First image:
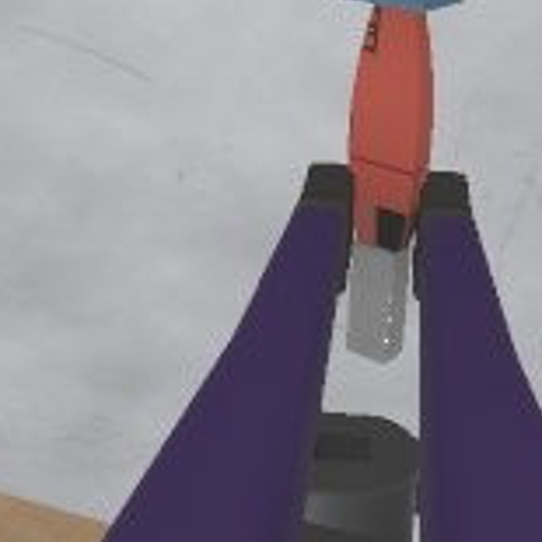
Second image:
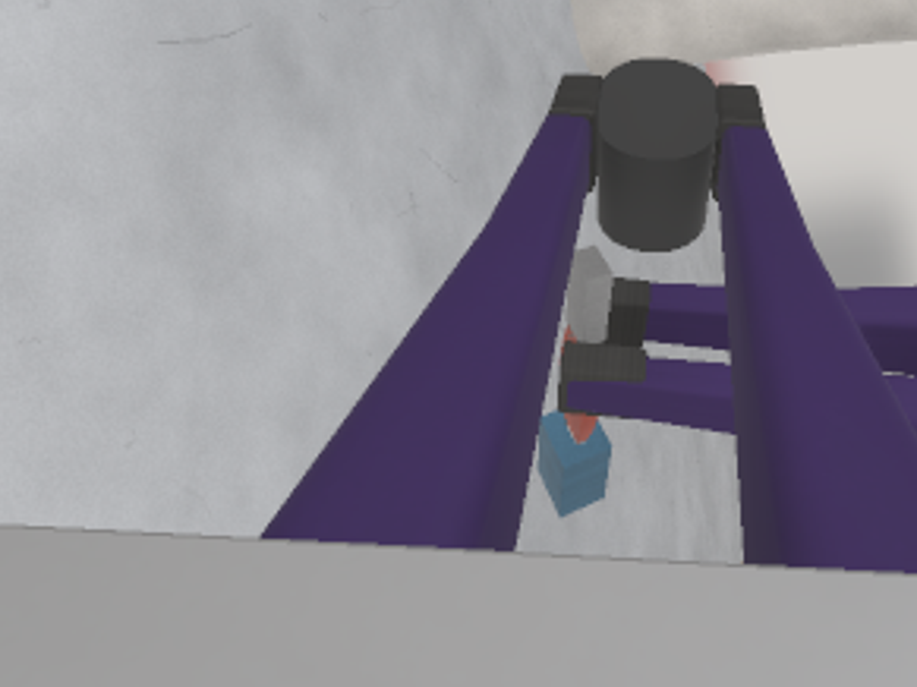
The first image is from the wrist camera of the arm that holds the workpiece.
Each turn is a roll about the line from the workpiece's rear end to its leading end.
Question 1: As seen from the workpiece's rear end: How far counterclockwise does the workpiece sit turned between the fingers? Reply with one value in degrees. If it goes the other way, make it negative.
-31

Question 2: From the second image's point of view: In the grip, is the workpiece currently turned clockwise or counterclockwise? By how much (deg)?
counterclockwise, 31°

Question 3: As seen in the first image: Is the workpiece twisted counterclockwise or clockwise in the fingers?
clockwise

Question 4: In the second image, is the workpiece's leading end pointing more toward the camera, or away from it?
toward
